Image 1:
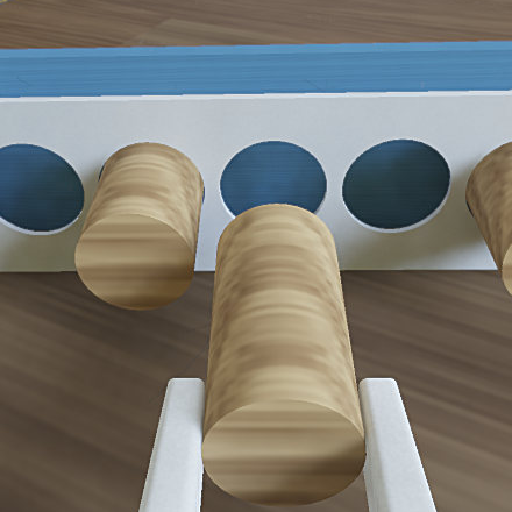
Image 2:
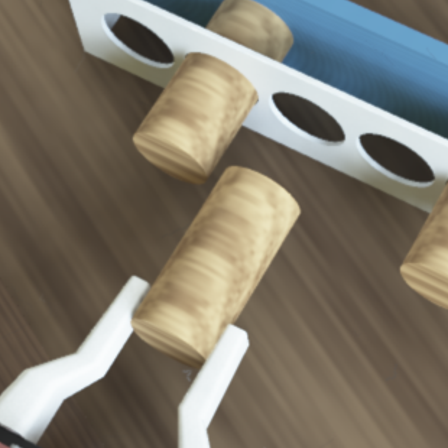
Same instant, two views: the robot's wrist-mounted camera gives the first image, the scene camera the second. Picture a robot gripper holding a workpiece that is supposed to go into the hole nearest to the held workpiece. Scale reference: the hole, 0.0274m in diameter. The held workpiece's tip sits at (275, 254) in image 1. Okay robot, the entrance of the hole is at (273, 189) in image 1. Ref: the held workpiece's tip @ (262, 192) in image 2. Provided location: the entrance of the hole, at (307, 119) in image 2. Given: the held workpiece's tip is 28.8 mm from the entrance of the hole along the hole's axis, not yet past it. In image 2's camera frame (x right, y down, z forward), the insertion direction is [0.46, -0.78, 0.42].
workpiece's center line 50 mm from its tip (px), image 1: (282, 430)
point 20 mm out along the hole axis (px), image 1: (274, 233)
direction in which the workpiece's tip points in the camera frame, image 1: [0.03, -0.58, 0.81]
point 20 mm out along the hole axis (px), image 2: (276, 170)
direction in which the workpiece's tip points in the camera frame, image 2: [0.47, -0.78, 0.42]
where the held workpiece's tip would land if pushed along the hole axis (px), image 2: (307, 119)
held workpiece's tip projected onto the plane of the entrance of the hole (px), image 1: (273, 188)
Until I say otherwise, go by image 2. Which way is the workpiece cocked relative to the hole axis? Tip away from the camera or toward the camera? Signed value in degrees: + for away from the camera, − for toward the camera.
0
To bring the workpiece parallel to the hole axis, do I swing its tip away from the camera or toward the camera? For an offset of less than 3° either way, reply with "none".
none
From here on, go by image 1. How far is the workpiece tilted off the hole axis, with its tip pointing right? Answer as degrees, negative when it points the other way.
0
